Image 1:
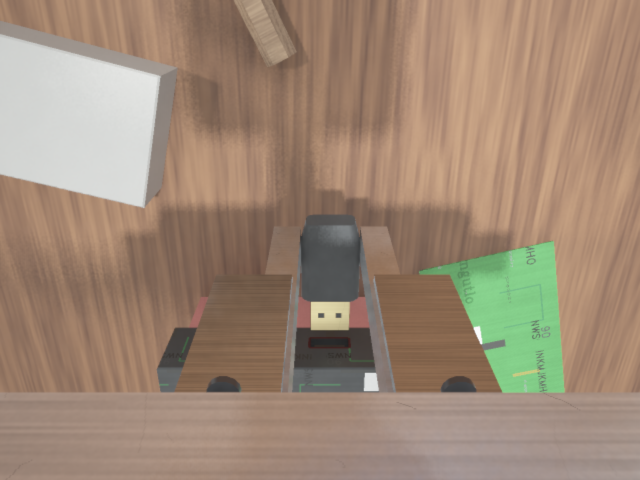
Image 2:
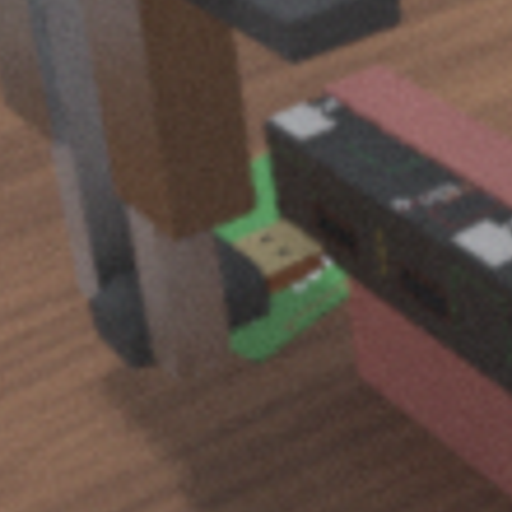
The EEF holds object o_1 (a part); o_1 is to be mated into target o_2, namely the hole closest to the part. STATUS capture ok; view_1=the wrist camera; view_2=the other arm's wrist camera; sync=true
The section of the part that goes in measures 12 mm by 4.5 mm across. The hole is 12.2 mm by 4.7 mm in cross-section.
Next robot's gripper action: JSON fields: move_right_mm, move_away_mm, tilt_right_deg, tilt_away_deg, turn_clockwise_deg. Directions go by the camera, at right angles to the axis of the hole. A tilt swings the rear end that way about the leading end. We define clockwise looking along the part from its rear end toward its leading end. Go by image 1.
{"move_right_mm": 0.0, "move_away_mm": 0.0, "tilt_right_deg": 0, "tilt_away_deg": 0, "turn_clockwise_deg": 0}
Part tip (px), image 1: [329, 326]
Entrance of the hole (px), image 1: [329, 342]
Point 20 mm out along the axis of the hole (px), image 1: [329, 289]
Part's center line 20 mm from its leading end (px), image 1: [330, 270]
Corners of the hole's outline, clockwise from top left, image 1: [310, 338], [348, 338], [348, 347], [310, 347]
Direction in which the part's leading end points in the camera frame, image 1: [0.00, 0.91, 0.42]
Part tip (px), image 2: [304, 243]
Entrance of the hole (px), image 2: [335, 229]
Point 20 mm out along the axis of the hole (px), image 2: [234, 276]
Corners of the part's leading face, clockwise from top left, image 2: [283, 218], [323, 247], [326, 270], [287, 240]
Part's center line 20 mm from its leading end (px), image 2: [201, 292]
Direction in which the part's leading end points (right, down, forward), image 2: [0.81, -0.37, 0.46]
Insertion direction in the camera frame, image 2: [0.81, -0.37, 0.46]
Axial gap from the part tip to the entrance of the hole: 6.3 mm
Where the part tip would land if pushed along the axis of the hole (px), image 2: [335, 229]
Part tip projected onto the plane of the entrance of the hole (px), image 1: [329, 342]
